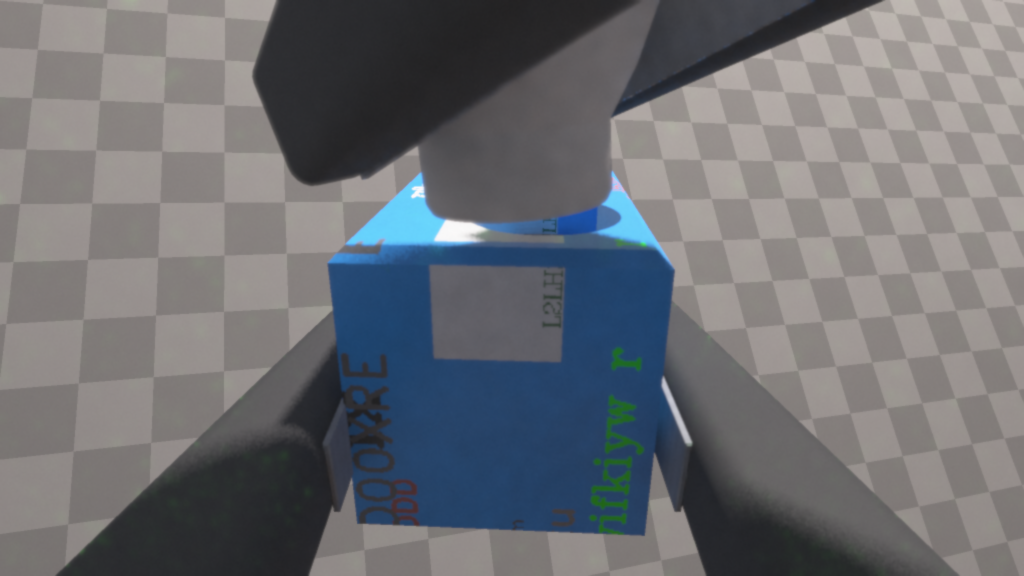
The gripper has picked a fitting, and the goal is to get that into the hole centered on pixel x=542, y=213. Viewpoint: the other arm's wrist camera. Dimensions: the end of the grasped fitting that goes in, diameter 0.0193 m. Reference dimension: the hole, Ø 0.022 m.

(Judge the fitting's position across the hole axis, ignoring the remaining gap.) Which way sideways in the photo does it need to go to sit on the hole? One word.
right

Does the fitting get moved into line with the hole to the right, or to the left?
right

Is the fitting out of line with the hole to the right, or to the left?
left

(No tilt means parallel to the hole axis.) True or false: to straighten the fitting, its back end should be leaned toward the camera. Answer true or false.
true

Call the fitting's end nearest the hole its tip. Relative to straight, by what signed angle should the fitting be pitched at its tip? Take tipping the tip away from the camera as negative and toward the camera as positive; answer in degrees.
-2°

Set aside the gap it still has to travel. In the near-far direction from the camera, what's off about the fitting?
It's too near the camera.

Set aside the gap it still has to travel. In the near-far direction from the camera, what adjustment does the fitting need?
Move it farther from the camera.

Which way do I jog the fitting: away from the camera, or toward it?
away

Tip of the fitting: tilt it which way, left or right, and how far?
5° to the left

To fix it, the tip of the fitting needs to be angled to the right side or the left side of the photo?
It needs to be angled to the left side.

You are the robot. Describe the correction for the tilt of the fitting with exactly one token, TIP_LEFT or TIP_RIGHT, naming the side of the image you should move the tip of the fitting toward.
TIP_LEFT
